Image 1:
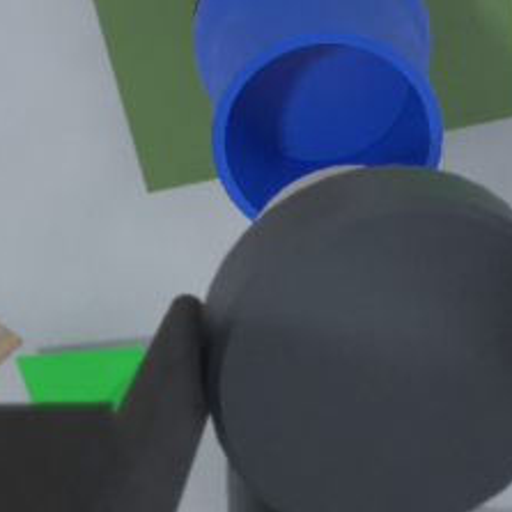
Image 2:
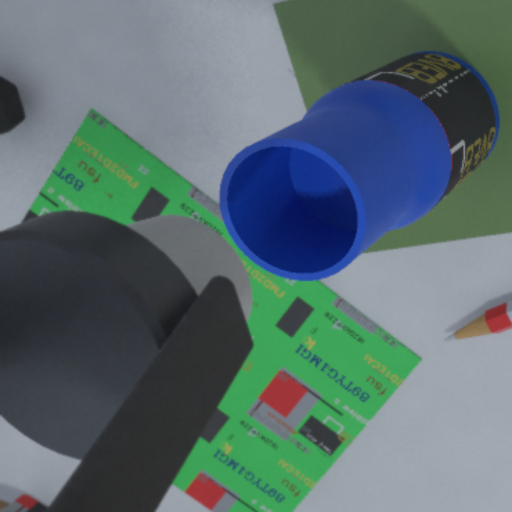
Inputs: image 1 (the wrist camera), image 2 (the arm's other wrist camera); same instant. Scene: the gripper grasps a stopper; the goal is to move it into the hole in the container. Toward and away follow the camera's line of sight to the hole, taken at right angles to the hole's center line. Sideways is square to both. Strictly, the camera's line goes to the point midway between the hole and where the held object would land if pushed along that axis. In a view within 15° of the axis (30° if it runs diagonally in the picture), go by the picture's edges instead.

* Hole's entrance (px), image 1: (328, 142)
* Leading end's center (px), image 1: (346, 263)
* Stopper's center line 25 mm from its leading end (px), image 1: (398, 372)
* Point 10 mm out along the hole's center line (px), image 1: (332, 173)
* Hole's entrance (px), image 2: (292, 211)
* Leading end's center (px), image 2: (189, 280)
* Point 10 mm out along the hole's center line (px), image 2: (266, 228)
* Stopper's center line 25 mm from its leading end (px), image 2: (64, 351)
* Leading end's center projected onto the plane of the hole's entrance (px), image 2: (292, 211)
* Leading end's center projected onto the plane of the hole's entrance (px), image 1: (327, 141)
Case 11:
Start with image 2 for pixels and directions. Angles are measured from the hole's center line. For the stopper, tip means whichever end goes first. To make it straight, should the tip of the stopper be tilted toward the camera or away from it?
The tip should be tilted 7° away from the camera.
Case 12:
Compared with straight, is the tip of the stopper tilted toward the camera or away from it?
The tip is tilted 7° toward the camera.
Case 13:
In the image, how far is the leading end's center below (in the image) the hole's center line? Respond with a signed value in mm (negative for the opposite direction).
0
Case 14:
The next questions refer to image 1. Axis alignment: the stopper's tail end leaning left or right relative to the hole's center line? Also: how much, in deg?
Right, 8 degrees
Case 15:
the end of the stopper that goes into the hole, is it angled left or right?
left
